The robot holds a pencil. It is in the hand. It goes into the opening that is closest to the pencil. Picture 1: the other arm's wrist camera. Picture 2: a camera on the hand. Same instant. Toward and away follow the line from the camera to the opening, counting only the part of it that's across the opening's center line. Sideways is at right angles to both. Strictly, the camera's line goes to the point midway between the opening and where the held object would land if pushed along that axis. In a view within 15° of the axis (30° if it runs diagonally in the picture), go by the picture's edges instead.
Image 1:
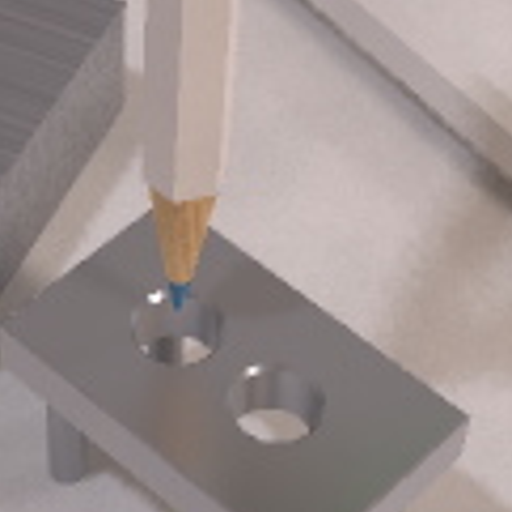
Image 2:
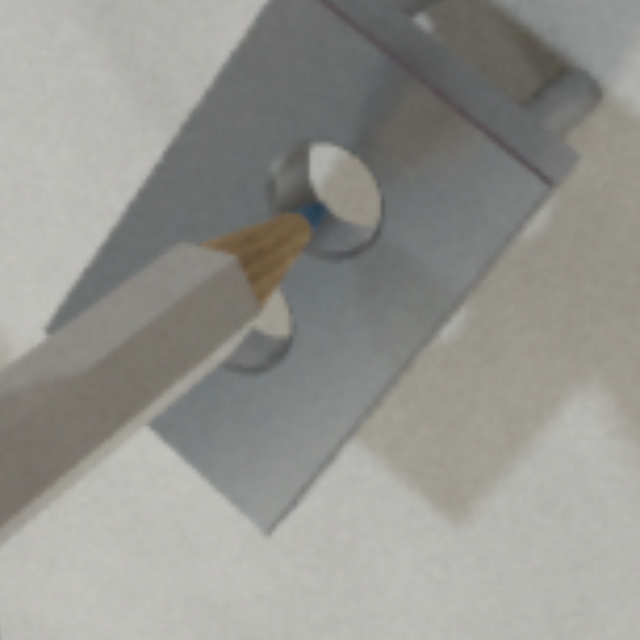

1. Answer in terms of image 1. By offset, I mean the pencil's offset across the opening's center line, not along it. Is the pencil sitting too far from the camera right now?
Yes
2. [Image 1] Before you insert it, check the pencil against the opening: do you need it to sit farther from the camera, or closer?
Closer
